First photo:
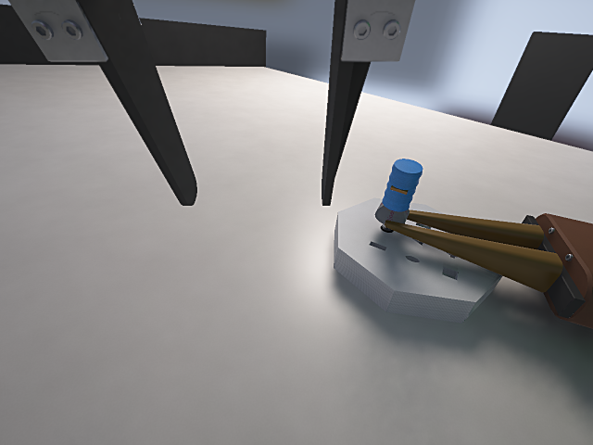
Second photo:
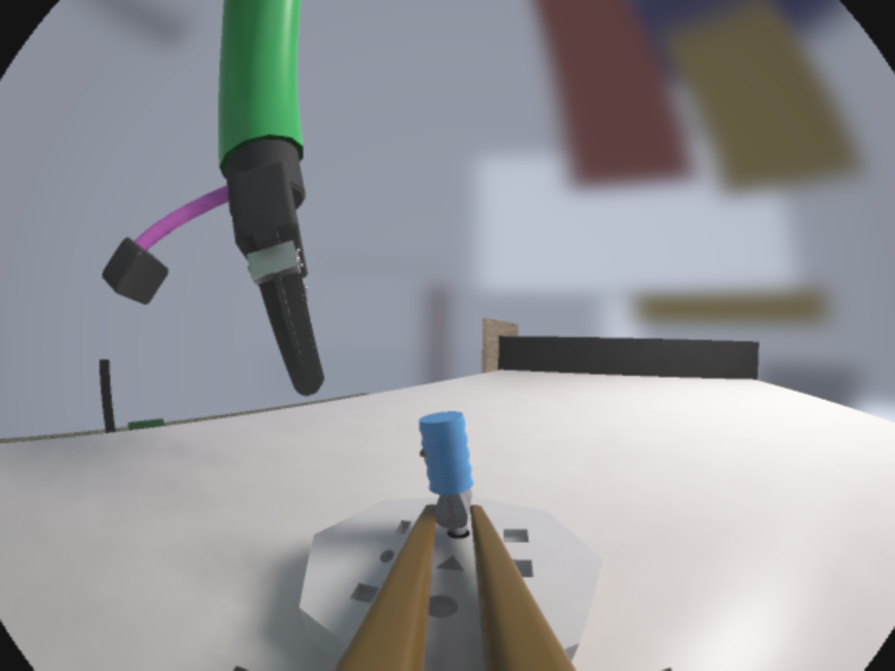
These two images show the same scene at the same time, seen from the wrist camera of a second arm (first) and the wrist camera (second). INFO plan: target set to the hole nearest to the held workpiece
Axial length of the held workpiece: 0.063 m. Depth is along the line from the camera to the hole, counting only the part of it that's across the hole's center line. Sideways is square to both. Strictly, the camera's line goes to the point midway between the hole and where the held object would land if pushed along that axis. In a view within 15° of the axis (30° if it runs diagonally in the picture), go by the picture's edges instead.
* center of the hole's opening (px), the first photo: (387, 228)
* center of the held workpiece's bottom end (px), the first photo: (387, 227)
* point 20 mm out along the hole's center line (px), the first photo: (393, 209)
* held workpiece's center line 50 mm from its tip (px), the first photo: (403, 180)
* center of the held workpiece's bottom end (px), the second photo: (458, 531)
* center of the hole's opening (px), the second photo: (458, 532)
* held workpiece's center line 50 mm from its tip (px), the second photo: (444, 442)
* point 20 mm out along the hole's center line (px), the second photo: (459, 500)
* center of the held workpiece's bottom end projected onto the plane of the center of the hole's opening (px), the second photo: (458, 532)
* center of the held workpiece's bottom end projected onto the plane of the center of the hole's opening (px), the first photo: (387, 228)
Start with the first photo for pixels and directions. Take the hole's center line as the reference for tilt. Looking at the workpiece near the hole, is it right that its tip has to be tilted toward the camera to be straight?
Yes
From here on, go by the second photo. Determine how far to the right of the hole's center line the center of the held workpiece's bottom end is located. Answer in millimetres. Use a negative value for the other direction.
0.0
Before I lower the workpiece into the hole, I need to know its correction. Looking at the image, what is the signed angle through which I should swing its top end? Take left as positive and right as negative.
-9°
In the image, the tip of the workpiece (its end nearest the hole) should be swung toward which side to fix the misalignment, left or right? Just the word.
left
